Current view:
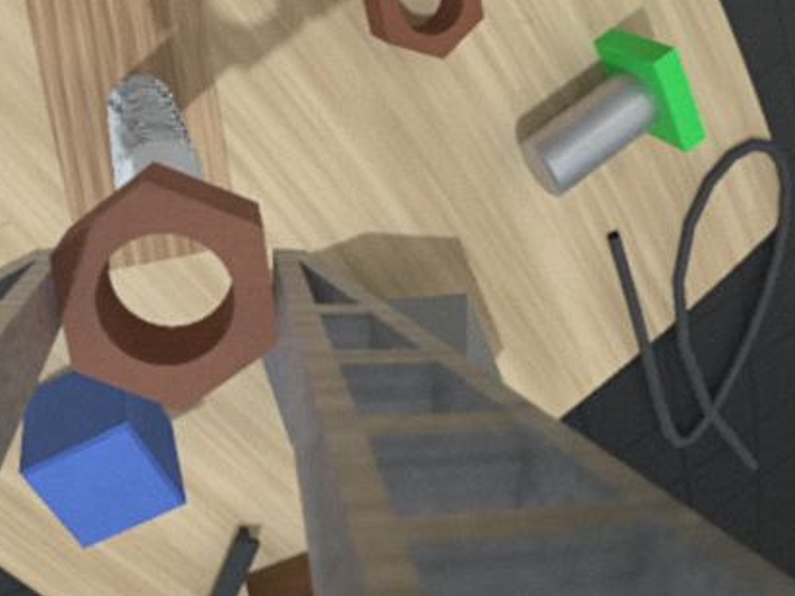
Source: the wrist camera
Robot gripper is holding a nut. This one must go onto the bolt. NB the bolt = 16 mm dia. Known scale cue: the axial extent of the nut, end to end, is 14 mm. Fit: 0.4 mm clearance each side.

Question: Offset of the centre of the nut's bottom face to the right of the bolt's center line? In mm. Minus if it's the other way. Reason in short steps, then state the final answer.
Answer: Leading end at (170, 267), bolt at (160, 183)
Gap along the axis ≈ 34.9 mm
Pushed straight on, it lands at (150, 182)
Its miss has a component of 9.4 px left
Scale that way ≈ 5.74 px/mm
Offset = 9.4 / 5.74 = 1.6 mm
Answer: -1.6

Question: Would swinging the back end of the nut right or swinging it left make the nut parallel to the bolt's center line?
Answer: Right

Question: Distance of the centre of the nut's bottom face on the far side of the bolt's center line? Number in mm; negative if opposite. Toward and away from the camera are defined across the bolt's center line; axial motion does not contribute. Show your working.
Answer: Leading end at (170, 267), bolt at (160, 183)
Gap along the axis ≈ 34.9 mm
Pushed straight on, it lands at (150, 182)
Its miss has a component of 2.9 px to the near side
Scale that way ≈ 5.4 px/mm
Offset = 2.9 / 5.4 = 0.5 mm
Answer: -0.5

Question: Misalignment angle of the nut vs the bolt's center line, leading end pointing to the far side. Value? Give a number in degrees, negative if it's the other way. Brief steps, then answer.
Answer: Leading end at (170, 267)
10 mm back along its center line: (166, 292)
If it were straight, that would be at (178, 301)
The difference has a component of 12.0 px to the near side
At about 7.17 px/mm, that's 12.0 / 7.17 = 1.7 mm
Its back end leans asin(1.7 / 10) = 10° that way, so its leading end points to the far side
Answer: 10

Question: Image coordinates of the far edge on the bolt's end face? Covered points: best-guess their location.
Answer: (169, 220)

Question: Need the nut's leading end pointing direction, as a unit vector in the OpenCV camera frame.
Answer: [0.02, -0.23, 0.97]
